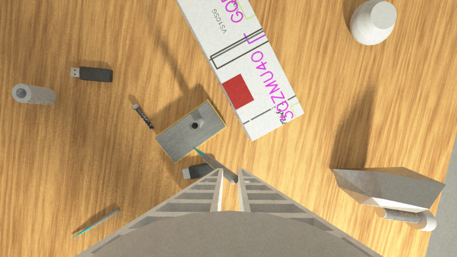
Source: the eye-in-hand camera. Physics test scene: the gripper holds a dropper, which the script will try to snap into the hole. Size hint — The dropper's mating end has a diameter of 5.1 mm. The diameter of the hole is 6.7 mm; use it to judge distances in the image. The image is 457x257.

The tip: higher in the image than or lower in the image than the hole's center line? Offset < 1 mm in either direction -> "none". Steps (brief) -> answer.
Tip at [193, 147], hole at [194, 125]
Gap along the axis ≈ 0.4 mm
Pushed straight in, it lands at [193, 147]
Its miss has a component of 21.4 px toward the bottom of the picture
Scale that way ≈ 0.95 px/mm
Offset = 21.4 / 0.95 = 22.5 mm
So: Lower
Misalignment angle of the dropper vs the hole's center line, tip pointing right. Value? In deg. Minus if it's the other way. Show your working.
Tip at [193, 147]
50 mm back along its center line: [215, 164]
If it were straight, that would be at [183, 163]
The difference has a component of 31.1 px right
At about 1.33 px/mm, that's 31.1 / 1.33 = 23.4 mm
Its rear end leans asin(23.4 / 50) = 28° that way, so its tip points left
So: -28
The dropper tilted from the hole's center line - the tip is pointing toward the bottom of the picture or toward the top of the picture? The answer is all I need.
Up
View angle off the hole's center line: 10°
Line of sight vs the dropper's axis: 26°
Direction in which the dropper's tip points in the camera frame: [-0.53, -0.18, 0.83]
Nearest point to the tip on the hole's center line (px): [194, 125]
